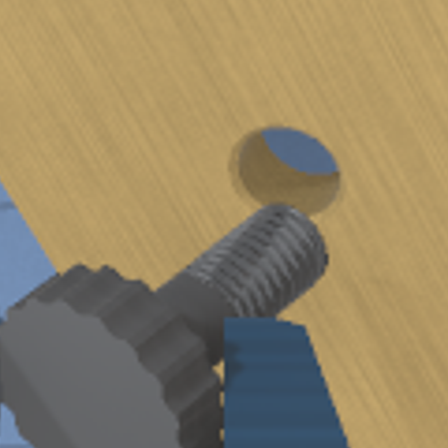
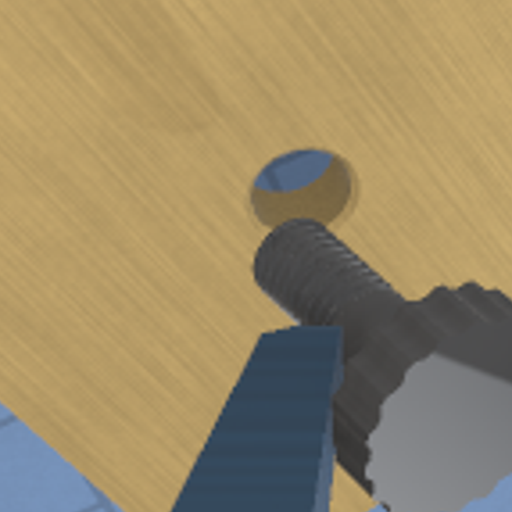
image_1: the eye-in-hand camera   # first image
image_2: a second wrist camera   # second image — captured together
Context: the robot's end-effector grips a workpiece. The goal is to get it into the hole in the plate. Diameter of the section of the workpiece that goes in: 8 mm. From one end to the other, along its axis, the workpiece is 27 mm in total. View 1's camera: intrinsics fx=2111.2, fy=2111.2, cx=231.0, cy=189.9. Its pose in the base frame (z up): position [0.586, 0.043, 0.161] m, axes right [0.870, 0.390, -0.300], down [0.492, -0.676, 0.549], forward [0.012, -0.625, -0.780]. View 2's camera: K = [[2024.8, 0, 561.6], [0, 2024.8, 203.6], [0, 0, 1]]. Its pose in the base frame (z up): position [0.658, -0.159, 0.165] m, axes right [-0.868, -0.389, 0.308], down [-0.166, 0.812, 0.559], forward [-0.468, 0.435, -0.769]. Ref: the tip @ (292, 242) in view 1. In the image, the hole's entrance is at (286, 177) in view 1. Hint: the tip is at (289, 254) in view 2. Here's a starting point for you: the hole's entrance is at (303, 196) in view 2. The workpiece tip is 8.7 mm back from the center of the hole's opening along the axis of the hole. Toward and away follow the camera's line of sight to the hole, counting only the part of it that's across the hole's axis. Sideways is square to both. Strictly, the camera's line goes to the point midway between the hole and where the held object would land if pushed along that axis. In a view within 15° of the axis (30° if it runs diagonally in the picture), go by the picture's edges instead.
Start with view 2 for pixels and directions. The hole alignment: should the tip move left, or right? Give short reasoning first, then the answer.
Tip at (289, 254), hole at (303, 196)
Gap along the axis ≈ 8.7 mm
Pushed straight in, it lands at (270, 199)
Its miss has a component of 31.9 px left
Scale that way ≈ 11.06 px/mm
Offset = 31.9 / 11.06 = 2.9 mm
Answer: Right

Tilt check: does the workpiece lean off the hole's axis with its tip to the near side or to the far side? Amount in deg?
Near side, 5°

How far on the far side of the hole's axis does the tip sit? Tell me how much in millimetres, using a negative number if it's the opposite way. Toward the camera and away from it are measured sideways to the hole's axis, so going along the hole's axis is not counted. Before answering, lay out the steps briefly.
View 2: tip at (289, 254), hole at (303, 196)
View 1: tip at (292, 242), hole at (286, 177)
Let g be the gap along the axis, d the offset away from view 2's camera, and s the offset to the right in view 2
s ≈ -2.9 mm
In view 2 it looks 4.4 mm out along the axis: 0.59 g + 0.8 d + 0.01 s = 4.4
In view 1 it looks 4.7 mm out along the axis: 0.61 g - 0.66 d + 0.43 s = 4.7
Solving: g = 8.8 mm, d = -0.9 mm
Answer: -0.9
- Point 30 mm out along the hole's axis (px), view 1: (176, 390)
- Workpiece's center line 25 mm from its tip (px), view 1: (101, 396)
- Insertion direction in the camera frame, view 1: [0.30, -0.55, 0.78]
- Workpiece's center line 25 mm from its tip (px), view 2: (453, 408)
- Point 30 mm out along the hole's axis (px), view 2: (381, 405)
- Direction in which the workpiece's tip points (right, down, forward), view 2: [-0.61, -0.47, 0.64]
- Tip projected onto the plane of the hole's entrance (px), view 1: (319, 186)

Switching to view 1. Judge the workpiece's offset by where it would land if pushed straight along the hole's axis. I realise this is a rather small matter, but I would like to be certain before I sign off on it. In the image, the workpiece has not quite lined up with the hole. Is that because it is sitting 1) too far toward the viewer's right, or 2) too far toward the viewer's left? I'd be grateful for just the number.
1

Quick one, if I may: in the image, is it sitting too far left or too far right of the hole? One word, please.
right
